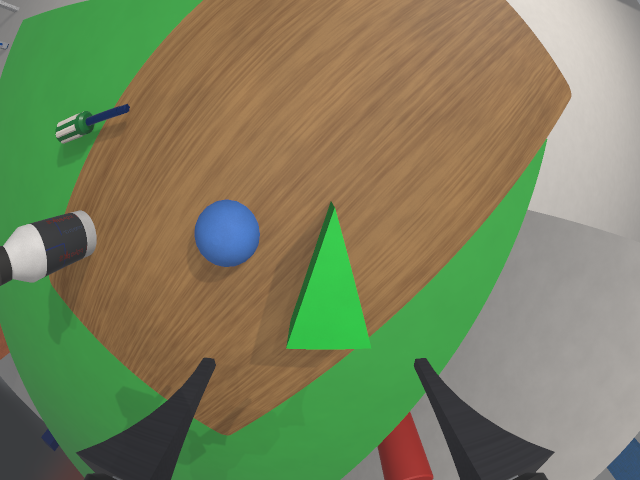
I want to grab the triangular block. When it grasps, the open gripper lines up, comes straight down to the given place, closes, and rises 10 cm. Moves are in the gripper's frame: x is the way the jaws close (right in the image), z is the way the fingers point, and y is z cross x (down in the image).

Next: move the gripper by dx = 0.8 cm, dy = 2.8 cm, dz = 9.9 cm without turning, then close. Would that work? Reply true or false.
true

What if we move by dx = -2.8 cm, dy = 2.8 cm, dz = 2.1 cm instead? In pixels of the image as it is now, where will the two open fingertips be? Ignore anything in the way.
[193, 369] and [347, 379]

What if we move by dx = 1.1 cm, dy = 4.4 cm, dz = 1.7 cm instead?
[256, 399] and [408, 395]

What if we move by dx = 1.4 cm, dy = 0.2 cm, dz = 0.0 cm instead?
[244, 367] and [439, 361]

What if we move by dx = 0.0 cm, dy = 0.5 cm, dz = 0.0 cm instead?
[217, 369] and [412, 369]
